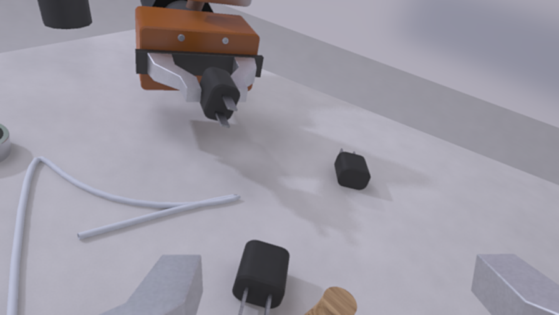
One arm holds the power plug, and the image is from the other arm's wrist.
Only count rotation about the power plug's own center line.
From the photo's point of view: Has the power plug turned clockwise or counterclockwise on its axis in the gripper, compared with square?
Clockwise
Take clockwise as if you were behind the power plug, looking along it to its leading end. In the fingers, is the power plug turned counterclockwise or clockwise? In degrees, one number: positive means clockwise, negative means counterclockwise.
-16
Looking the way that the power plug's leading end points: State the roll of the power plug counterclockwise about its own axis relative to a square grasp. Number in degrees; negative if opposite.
16
